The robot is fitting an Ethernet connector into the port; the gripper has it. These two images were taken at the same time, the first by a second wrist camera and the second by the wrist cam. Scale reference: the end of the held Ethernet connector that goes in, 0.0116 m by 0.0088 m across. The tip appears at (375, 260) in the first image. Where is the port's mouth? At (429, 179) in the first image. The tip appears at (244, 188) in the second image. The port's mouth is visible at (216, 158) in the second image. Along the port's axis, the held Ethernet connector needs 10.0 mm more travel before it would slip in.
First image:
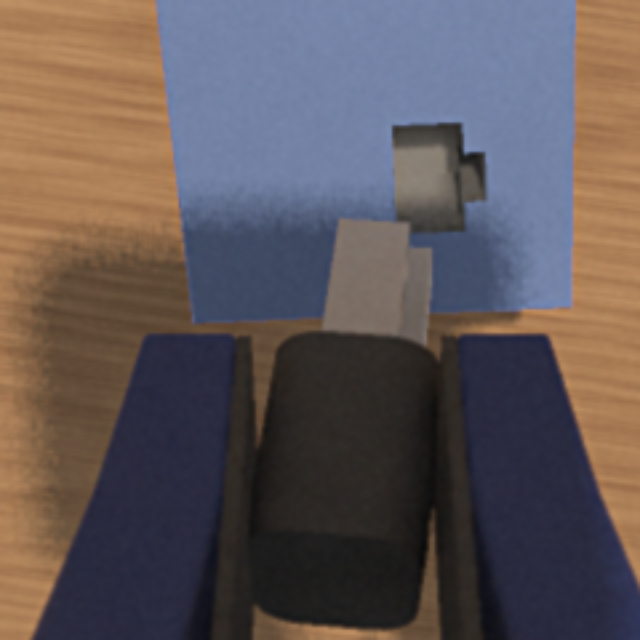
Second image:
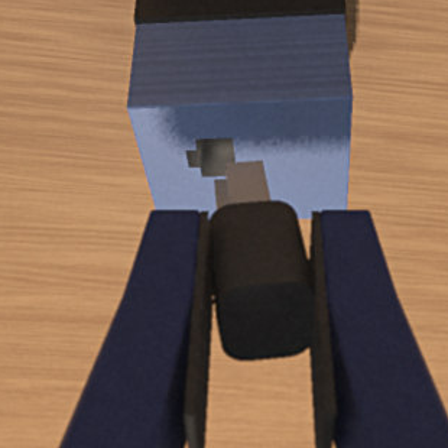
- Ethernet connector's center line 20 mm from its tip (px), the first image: (353, 430)
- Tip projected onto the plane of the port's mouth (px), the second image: (244, 144)
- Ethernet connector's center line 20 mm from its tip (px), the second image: (256, 257)

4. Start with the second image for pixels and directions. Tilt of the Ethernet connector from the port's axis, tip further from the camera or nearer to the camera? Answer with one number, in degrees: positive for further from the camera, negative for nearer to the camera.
+21

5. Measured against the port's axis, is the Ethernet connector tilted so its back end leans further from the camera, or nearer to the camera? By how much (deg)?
Nearer, 21°
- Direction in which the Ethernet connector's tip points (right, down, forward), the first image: [0.11, -0.73, 0.68]

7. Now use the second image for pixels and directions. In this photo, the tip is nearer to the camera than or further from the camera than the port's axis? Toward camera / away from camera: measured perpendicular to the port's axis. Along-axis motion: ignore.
Nearer

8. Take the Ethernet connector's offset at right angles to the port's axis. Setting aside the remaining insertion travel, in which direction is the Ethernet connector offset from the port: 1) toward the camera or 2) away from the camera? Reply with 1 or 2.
1

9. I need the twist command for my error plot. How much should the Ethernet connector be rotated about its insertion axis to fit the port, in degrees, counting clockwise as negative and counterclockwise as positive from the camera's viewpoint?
3°

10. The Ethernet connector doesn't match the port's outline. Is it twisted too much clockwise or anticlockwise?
clockwise
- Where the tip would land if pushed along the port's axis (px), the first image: (374, 215)
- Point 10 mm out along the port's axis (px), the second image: (215, 201)

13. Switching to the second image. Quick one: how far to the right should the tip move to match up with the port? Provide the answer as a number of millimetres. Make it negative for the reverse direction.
-5.3

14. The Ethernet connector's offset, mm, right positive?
5.3 mm

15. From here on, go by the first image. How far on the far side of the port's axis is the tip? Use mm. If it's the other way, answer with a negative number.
+3.8
